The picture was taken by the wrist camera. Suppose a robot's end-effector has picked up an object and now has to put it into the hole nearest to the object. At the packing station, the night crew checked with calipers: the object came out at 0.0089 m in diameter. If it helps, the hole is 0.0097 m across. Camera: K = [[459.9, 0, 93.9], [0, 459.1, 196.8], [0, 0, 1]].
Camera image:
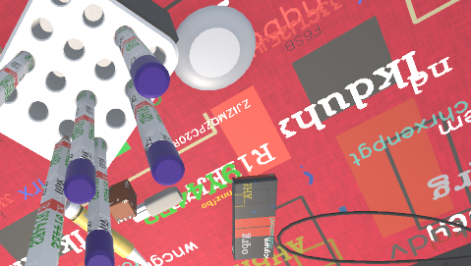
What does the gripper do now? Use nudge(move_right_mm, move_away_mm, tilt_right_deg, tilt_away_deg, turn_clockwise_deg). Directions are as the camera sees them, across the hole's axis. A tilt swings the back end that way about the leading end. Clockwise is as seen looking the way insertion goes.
nudge(0.2, 0.0, 0, 0, 0)
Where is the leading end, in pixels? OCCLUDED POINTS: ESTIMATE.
(66, 134)
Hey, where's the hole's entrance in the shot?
(68, 129)
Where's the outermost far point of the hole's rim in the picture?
(66, 138)
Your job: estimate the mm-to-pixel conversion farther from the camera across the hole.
1.9
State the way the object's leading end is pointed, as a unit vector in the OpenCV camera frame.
[0.00, -0.42, 0.91]
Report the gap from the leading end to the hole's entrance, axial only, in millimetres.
9.0 mm
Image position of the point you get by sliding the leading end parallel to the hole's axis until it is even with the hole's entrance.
(67, 128)
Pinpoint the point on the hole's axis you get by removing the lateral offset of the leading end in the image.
(67, 134)
